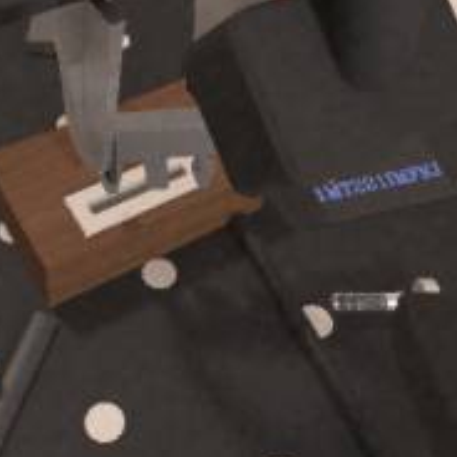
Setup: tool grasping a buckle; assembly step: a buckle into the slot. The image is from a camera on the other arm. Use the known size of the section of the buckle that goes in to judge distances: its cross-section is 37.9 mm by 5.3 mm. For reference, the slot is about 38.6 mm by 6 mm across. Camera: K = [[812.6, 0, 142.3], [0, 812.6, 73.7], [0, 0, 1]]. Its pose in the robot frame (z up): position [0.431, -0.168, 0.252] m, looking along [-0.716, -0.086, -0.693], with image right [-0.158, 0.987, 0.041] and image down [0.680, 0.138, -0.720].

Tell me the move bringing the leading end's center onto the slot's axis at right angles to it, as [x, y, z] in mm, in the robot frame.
[-6.7, -7.2, 0.0]
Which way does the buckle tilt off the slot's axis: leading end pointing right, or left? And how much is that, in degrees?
Right, 5°
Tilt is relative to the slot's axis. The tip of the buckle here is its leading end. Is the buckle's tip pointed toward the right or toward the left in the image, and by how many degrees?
Toward the right, 5°
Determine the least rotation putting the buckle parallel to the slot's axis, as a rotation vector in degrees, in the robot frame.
[-5, -5, 0]
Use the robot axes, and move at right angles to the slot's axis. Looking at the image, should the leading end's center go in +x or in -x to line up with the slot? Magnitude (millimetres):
-x, 6.7 mm
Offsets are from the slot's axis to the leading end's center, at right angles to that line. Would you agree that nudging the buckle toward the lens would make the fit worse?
Yes
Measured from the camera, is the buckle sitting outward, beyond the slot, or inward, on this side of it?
Inward
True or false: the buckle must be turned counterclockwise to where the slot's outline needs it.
True
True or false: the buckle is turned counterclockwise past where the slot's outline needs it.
False
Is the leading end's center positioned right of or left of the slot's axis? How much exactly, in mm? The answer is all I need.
Right, 6.5 mm
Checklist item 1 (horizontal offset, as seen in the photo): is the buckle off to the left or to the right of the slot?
Right
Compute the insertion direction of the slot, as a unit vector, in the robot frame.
[0.00, 0.00, -1.00]
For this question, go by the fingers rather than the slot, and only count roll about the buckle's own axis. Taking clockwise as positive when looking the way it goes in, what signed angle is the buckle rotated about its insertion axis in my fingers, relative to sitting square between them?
27°
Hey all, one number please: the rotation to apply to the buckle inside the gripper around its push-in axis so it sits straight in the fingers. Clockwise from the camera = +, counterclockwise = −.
-27°
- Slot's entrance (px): x=138, y=188
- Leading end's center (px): x=157, y=184
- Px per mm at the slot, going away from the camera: 2.3
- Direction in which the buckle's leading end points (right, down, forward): [0.06, 0.67, 0.74]
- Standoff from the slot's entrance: 12.2 mm
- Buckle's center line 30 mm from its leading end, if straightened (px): x=162, y=123
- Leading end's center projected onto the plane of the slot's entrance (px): x=155, y=206
